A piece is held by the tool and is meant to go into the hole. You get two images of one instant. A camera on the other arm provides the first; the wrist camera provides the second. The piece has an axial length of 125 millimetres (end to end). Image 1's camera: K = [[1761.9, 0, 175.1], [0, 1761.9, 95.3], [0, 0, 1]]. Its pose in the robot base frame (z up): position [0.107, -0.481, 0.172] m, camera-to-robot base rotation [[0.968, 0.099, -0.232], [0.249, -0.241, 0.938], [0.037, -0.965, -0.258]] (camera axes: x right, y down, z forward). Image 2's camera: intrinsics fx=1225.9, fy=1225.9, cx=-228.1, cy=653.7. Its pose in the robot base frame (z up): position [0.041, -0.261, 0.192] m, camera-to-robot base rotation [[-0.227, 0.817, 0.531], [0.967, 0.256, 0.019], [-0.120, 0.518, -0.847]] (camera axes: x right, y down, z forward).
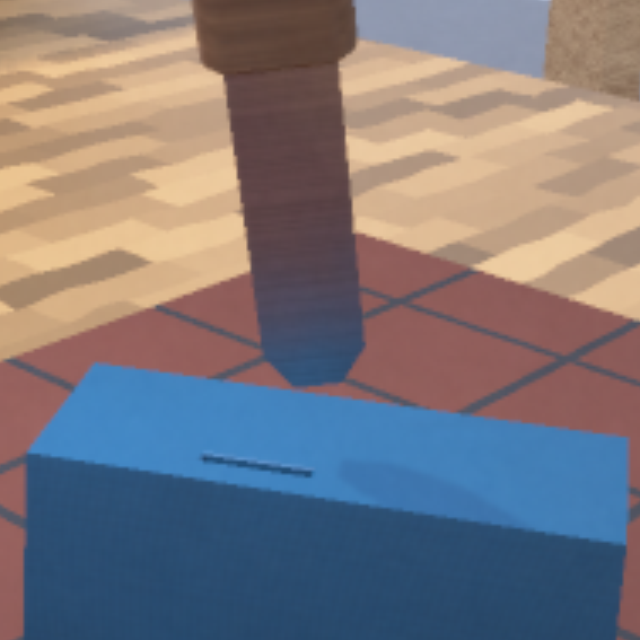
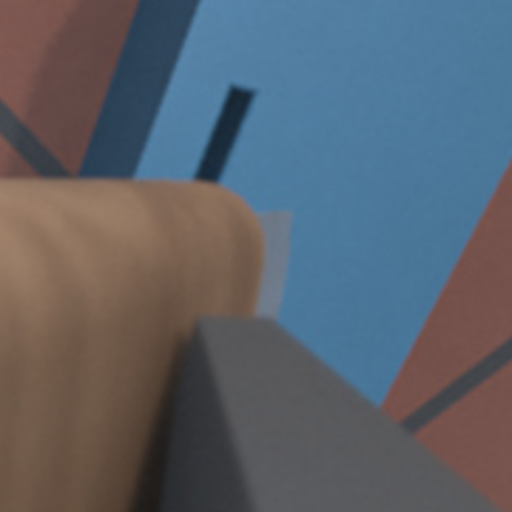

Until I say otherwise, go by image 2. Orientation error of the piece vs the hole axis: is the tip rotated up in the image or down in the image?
Down

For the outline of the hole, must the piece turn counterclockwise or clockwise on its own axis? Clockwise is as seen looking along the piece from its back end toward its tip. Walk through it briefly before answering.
Across its tip, its midline runs from (273, 326) to (286, 251)
Matched to the hole, that would run from (264, 324) to (296, 253)
So it's rolled about 15° counterclockwise
Answer: Clockwise

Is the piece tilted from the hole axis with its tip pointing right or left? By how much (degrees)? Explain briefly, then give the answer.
Tip at (280, 289)
50 mm back along its center line: (194, 339)
If it were straight, that would be at (437, 470)
The difference has a component of 252.8 px left
At about 14.03 px/mm, that's 252.8 / 14.03 = 18.0 mm
Its back end leans asin(18.0 / 50) = 21° that way, so its tip points right
Answer: 21 degrees right

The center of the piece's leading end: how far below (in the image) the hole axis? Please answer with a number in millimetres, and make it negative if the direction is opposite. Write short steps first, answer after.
Tip at (280, 289), hole at (209, 175)
Gap along the axis ≈ 11.2 mm
Pushed straight in, it lands at (257, 263)
Its miss has a component of 88.6 px down in the image
Scale that way ≈ 9.25 px/mm
Offset = 88.6 / 9.25 = 9.6 mm
Answer: 9.6
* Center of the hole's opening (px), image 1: (257, 464)
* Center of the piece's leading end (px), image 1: (317, 384)
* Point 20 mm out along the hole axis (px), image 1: (263, 349)
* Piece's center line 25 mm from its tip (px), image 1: (304, 270)
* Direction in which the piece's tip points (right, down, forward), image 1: [0.13, 0.80, 0.58]
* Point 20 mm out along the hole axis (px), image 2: (246, 212)
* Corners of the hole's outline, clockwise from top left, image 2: (232, 87), (255, 93), (188, 256), (166, 251)
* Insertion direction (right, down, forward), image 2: [0.12, -0.52, 0.85]
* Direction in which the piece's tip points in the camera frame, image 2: [0.47, -0.32, 0.82]
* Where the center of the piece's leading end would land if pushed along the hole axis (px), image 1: (313, 447)

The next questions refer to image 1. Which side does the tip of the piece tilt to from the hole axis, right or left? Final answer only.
Right

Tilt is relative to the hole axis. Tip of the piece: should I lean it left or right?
Left.
